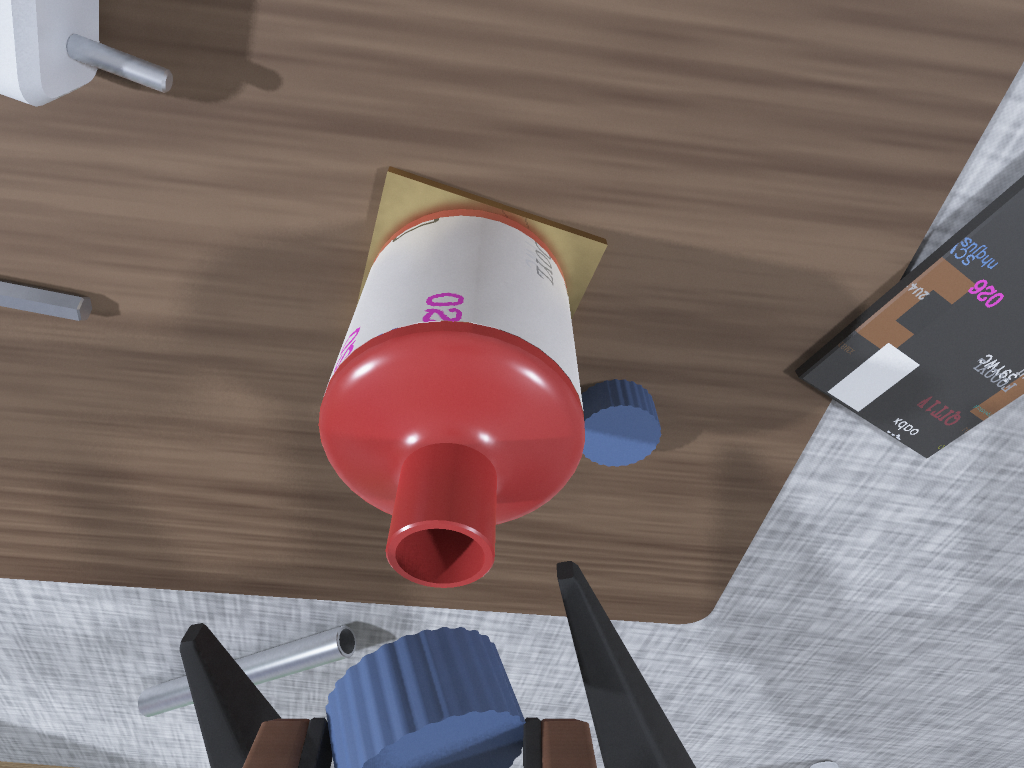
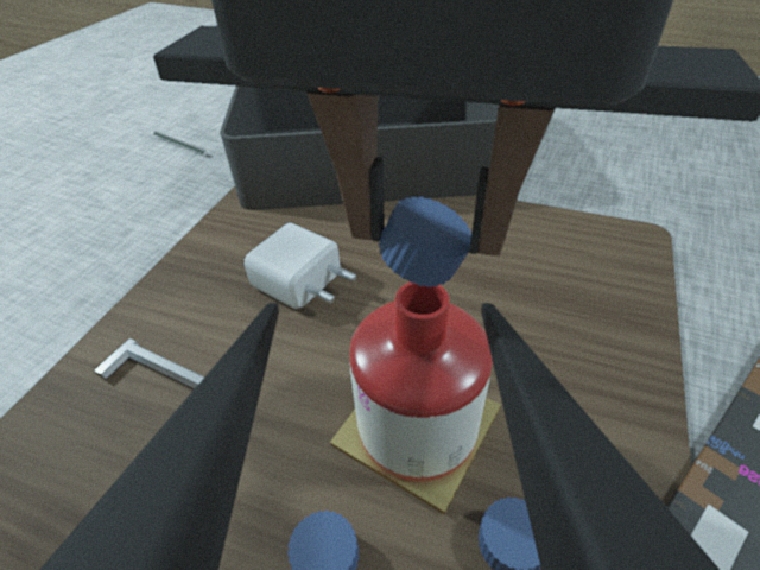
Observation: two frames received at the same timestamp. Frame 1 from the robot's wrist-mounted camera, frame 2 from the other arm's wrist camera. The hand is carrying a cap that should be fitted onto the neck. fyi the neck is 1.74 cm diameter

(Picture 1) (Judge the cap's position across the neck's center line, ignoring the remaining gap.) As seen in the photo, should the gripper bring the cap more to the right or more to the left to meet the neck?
It should bring it more to the right.

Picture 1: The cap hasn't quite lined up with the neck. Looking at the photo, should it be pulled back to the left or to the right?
It should be pulled back to the right.

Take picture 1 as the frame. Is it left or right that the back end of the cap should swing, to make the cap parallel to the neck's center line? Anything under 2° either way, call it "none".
Left

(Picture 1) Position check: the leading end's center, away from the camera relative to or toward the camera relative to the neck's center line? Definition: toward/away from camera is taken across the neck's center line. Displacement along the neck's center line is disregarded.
Away

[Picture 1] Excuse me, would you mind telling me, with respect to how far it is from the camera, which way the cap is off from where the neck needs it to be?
Too far from the camera

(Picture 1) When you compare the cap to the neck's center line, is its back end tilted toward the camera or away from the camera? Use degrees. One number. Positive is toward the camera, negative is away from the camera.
5

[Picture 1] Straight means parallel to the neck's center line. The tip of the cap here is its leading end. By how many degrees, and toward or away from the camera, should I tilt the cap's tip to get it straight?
5 degrees, toward the camera.
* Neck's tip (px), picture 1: (440, 557)
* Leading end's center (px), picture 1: (415, 684)
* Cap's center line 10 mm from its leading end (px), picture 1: (435, 757)
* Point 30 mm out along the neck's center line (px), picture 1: (417, 763)
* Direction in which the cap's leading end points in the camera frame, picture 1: [-0.36, -0.55, 0.75]
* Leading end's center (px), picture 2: (417, 255)
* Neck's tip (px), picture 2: (422, 298)
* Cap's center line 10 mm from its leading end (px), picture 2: (431, 230)
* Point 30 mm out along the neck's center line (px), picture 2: (425, 222)
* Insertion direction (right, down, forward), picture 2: [0.03, 0.71, 0.70]
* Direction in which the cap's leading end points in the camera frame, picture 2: [-0.33, 0.64, 0.70]
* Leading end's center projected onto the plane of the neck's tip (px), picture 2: (416, 301)
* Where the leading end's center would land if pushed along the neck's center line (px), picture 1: (430, 564)

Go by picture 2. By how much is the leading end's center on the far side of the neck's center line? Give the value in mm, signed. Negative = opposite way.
-1.5
